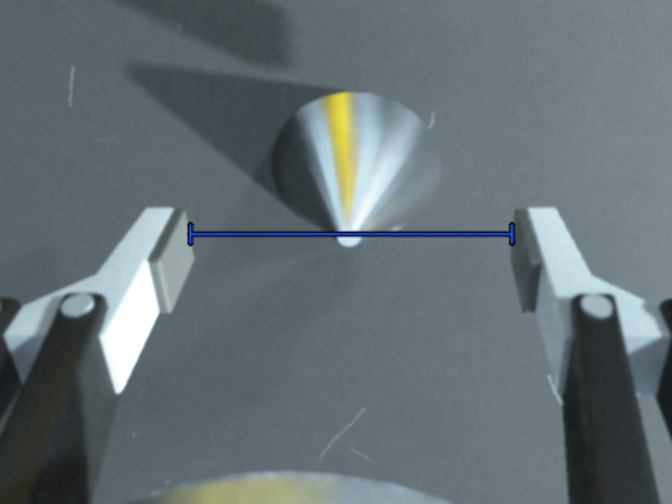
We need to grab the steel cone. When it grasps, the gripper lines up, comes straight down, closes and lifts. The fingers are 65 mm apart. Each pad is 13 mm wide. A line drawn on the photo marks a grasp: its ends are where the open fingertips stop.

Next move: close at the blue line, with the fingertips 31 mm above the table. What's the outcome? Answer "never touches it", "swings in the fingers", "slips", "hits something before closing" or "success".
never touches it
